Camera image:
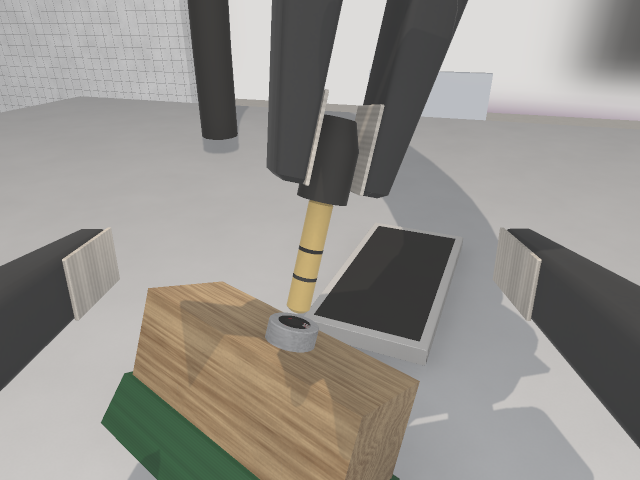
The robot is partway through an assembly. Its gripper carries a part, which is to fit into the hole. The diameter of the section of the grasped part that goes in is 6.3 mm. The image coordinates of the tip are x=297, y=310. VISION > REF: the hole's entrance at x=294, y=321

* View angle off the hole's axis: 70.0°
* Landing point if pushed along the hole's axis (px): x=282, y=371
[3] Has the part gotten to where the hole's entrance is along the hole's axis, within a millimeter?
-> No
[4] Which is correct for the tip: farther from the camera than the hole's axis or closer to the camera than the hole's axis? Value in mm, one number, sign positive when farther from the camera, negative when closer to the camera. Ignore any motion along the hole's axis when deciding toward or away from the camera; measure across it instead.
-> -40
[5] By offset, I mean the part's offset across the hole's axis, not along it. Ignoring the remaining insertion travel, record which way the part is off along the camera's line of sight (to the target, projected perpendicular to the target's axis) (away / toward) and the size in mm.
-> Toward, 40 mm
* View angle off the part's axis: 69.2°
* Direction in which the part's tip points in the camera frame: [-0.21, 0.96, 0.20]
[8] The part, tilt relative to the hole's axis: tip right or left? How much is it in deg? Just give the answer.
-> 0.9° right
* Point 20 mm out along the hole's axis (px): x=307, y=269
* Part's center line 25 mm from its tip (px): x=317, y=218
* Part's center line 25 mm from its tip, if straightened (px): x=319, y=218
